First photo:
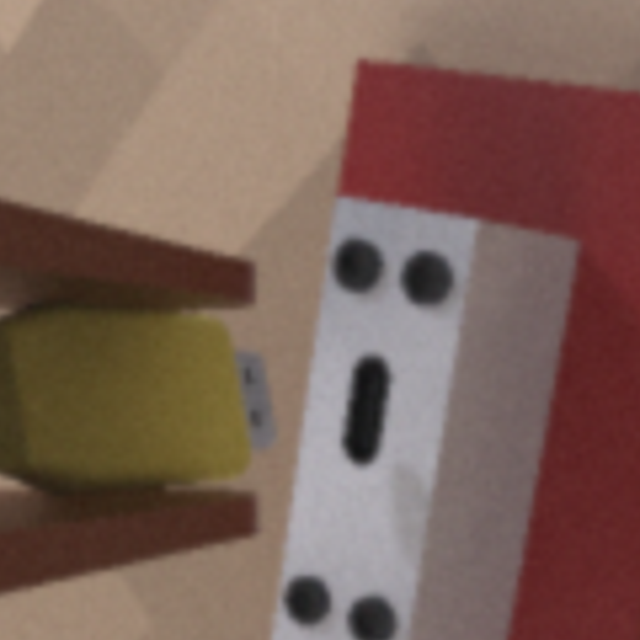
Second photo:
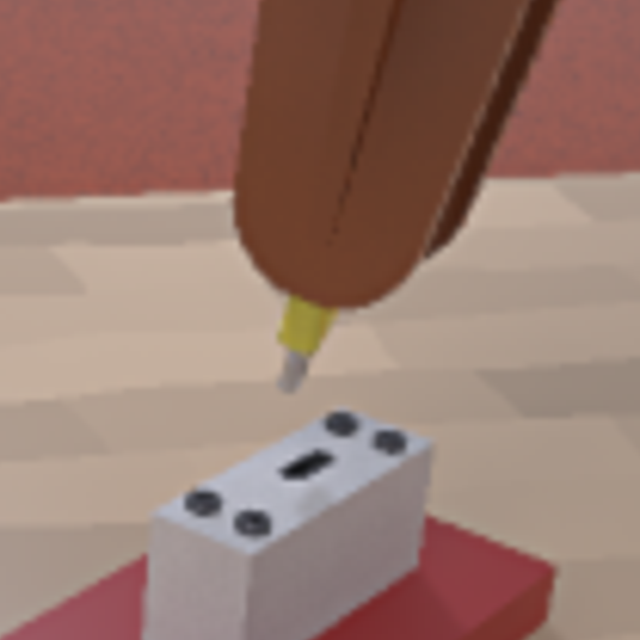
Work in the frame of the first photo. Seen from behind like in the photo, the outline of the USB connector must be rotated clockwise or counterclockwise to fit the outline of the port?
clockwise

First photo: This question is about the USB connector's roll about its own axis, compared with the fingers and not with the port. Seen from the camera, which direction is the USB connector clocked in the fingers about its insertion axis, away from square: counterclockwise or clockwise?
counterclockwise

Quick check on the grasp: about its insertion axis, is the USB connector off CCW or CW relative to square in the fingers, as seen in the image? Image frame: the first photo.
CCW

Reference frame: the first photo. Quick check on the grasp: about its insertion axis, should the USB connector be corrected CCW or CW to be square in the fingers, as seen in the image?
CW

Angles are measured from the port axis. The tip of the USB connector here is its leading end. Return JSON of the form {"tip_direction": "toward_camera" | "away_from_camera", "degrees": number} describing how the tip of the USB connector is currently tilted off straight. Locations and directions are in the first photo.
{"tip_direction": "away_from_camera", "degrees": 9}

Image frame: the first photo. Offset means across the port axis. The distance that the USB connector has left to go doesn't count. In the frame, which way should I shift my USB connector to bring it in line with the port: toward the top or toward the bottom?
bottom

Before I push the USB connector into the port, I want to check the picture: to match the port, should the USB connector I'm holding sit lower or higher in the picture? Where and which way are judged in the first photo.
lower

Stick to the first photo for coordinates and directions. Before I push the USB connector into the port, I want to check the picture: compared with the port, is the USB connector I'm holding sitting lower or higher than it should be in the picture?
higher

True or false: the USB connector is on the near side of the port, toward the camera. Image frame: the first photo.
False
